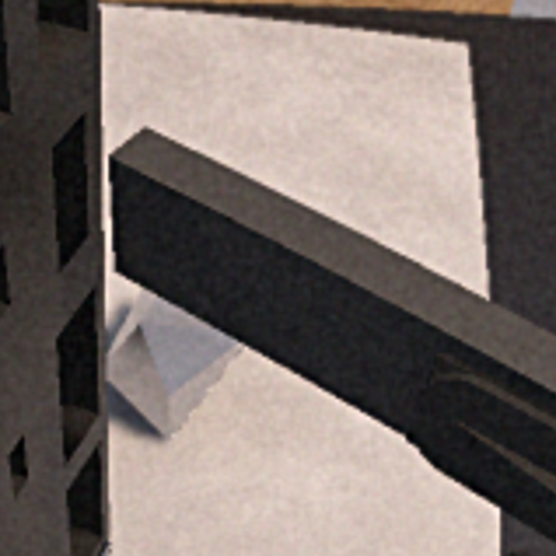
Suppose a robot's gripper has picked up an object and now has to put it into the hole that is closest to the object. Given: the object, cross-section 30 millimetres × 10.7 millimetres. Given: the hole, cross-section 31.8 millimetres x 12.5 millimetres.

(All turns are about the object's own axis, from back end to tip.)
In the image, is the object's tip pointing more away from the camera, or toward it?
away
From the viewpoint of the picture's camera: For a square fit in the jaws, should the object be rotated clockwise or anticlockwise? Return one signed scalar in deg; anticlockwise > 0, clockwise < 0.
-17
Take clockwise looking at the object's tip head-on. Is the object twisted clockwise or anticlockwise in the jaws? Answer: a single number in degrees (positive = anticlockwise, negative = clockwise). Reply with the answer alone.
-17
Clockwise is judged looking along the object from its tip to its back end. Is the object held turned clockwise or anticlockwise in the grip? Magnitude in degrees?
clockwise, 17°
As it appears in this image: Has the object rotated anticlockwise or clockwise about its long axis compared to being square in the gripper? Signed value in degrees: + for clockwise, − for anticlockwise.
-17
